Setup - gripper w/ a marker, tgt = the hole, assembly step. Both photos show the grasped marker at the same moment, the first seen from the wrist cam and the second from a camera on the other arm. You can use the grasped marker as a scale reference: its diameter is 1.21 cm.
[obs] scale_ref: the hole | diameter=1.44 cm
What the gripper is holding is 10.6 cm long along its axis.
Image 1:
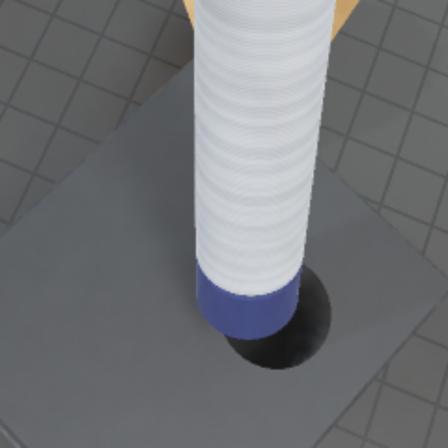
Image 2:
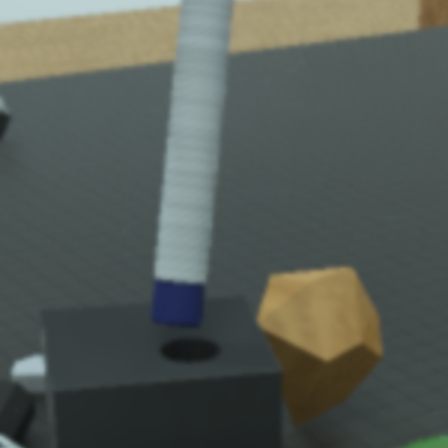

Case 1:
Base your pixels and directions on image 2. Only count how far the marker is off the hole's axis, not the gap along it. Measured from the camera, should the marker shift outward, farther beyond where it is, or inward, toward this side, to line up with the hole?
Inward
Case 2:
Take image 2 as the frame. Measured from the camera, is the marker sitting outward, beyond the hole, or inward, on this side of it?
Outward
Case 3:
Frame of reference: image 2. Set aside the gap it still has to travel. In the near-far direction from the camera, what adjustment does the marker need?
Move it nearer the camera.
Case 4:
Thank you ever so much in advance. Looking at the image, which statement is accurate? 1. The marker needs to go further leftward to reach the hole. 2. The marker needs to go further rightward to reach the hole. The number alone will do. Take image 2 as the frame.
2
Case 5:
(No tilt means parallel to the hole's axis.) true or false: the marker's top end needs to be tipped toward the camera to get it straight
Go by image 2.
true
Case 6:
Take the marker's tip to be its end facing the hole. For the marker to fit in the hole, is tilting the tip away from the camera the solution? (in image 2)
Yes
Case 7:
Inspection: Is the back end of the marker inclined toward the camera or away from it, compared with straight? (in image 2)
The back end is inclined 20° away from the camera.
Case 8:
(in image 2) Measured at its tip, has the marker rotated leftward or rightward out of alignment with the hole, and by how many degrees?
Leftward, 7°
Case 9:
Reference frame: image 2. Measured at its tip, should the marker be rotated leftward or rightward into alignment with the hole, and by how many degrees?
Rightward, 7°
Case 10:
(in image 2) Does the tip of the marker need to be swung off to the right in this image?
Yes.
